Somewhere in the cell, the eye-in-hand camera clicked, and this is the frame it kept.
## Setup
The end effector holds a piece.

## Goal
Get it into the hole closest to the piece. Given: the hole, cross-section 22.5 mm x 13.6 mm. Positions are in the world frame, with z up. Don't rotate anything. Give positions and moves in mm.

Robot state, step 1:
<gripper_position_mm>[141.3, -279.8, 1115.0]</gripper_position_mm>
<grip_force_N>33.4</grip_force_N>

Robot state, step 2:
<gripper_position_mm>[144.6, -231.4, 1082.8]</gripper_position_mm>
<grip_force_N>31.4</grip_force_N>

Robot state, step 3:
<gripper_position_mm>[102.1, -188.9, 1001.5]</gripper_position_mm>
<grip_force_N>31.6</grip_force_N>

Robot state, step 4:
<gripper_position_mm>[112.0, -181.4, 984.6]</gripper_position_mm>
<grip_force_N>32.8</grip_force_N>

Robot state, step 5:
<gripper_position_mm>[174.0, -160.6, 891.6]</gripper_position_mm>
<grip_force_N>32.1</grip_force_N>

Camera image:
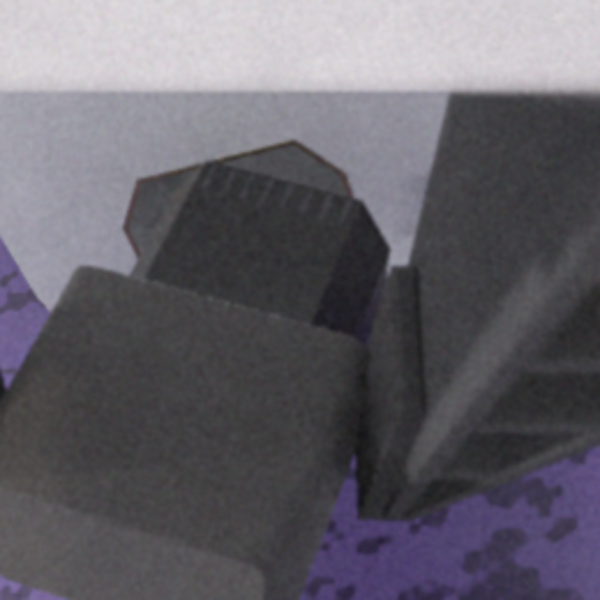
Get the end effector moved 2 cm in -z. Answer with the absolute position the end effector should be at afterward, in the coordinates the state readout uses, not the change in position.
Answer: [174.0, -160.6, 871.6]
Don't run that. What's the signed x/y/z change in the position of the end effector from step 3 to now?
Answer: [71.9, 28.3, -109.9]
